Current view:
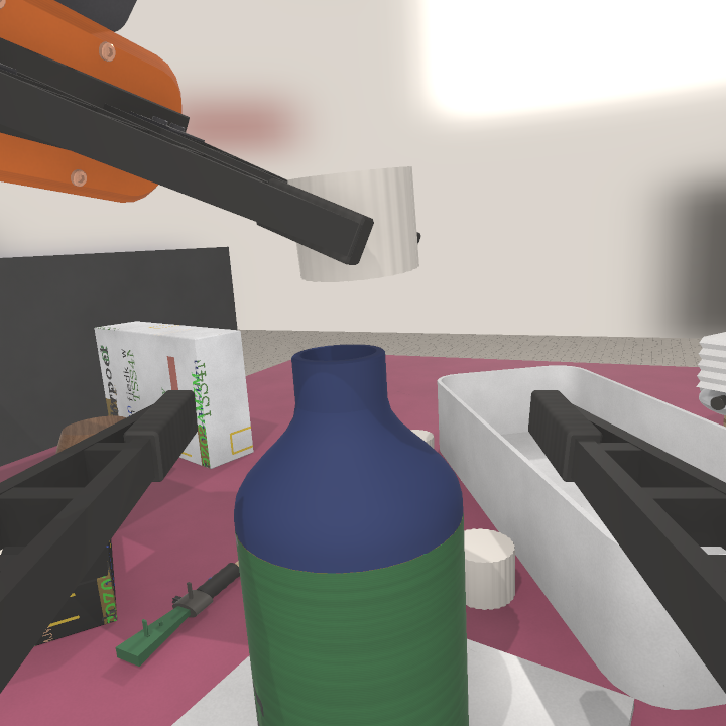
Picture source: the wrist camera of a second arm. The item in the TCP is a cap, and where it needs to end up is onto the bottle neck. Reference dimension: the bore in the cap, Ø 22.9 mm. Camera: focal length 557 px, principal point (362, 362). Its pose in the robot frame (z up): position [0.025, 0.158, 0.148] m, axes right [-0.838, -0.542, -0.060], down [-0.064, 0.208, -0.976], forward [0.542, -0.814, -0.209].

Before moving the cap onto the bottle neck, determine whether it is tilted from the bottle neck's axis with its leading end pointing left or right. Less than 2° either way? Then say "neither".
Right

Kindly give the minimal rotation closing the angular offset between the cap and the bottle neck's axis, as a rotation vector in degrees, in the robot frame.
[6, 1, 0]

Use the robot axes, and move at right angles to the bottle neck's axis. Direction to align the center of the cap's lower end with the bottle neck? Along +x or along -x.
+x

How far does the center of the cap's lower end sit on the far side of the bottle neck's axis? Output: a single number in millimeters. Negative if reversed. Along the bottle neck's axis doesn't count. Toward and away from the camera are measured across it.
-2.5

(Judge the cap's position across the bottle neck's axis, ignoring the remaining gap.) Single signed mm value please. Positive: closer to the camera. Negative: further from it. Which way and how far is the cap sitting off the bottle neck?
2.5

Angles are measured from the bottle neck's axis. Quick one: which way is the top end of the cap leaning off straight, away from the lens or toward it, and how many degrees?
Toward the lens, 5°

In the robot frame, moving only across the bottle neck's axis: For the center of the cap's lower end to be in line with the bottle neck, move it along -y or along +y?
+y

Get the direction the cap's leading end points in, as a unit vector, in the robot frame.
[0.01, -0.10, -0.99]

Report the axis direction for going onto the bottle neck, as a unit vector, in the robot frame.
[0.00, 0.00, -1.00]
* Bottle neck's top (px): (338, 352)
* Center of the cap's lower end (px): (360, 271)
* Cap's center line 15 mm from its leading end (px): (352, 203)
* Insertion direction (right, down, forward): [0.06, 0.98, 0.21]
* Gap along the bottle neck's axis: 19.0 mm
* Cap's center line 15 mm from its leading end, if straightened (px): (355, 203)
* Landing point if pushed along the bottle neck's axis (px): (365, 352)
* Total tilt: 6°
